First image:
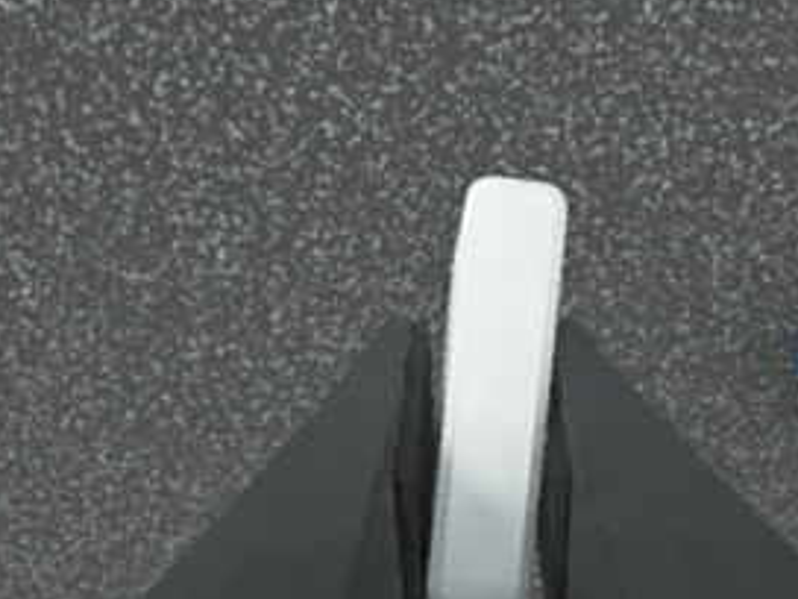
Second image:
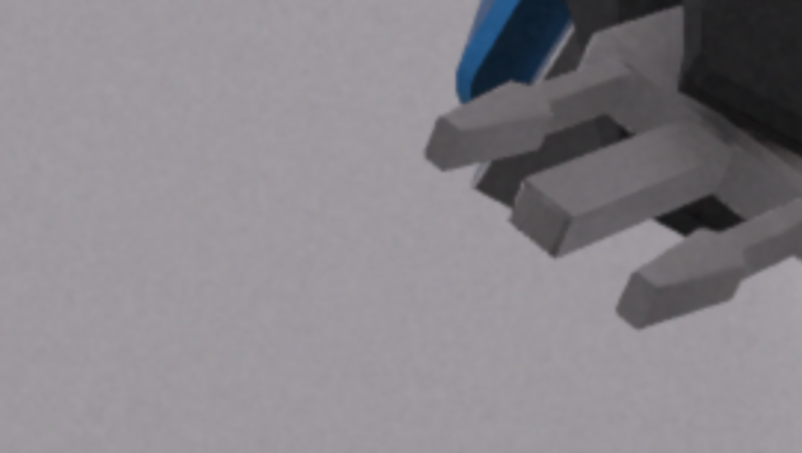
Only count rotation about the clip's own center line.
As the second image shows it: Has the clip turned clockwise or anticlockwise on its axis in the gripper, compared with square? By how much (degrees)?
anticlockwise, 7°
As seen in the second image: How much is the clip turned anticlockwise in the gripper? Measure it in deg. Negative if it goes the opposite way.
7
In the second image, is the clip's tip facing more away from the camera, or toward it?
toward
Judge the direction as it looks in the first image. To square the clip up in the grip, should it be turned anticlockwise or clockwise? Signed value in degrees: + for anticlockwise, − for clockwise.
7
